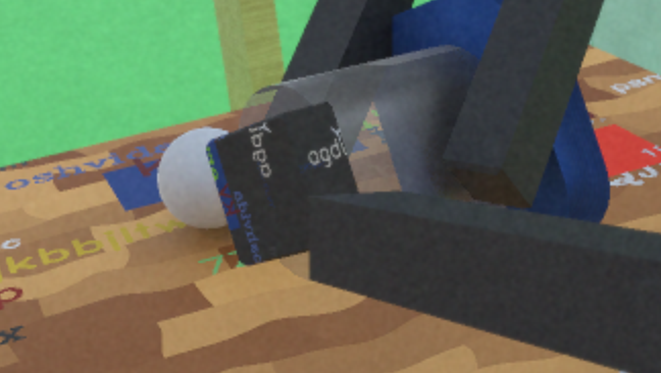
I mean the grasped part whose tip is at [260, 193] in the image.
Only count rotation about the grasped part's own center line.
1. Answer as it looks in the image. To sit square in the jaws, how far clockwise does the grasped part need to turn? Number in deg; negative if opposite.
22.8
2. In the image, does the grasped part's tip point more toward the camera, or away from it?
toward
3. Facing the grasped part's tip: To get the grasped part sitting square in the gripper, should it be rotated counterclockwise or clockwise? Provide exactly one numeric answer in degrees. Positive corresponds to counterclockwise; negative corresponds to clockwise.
-22.8
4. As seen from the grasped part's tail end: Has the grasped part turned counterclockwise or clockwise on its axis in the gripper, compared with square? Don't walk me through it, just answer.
clockwise
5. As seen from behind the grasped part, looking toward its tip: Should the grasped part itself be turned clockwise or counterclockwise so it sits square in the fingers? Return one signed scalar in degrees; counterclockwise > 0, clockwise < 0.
22.8
